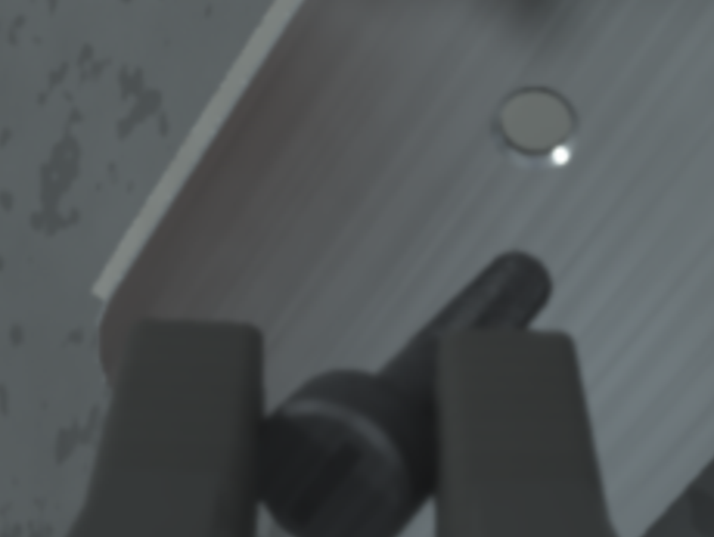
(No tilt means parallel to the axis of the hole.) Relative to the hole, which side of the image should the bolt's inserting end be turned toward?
Left

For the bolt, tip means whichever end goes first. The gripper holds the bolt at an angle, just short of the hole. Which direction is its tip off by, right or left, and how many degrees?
Right, 17.2 degrees

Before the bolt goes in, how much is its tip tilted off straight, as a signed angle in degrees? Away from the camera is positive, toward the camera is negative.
+4.1°

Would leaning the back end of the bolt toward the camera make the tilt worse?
Yes
